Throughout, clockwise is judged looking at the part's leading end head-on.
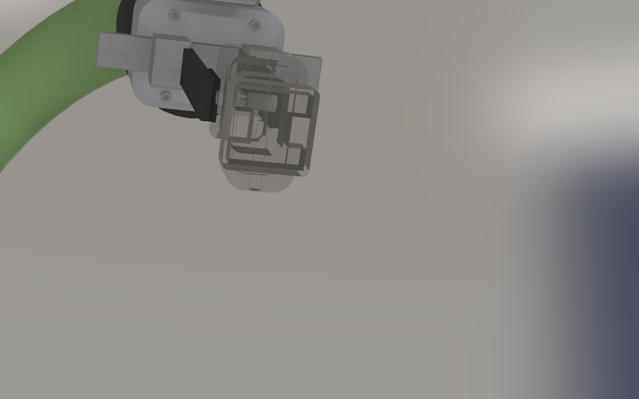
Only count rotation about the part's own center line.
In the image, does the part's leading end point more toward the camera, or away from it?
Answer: Toward
